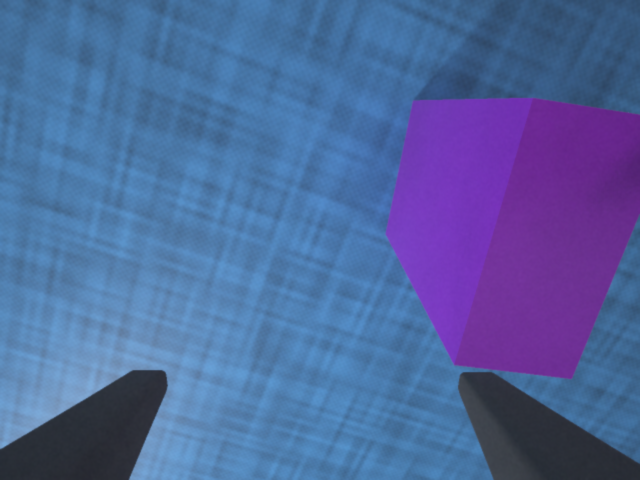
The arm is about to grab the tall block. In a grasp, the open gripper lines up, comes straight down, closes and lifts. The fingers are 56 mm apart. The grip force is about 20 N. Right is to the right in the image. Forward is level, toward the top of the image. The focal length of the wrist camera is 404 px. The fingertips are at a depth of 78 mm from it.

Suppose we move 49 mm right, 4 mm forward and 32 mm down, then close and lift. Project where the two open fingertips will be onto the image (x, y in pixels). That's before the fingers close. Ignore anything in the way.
(395, 288) and (606, 290)

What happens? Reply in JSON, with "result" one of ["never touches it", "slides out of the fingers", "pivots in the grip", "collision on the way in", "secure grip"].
{"result": "secure grip"}
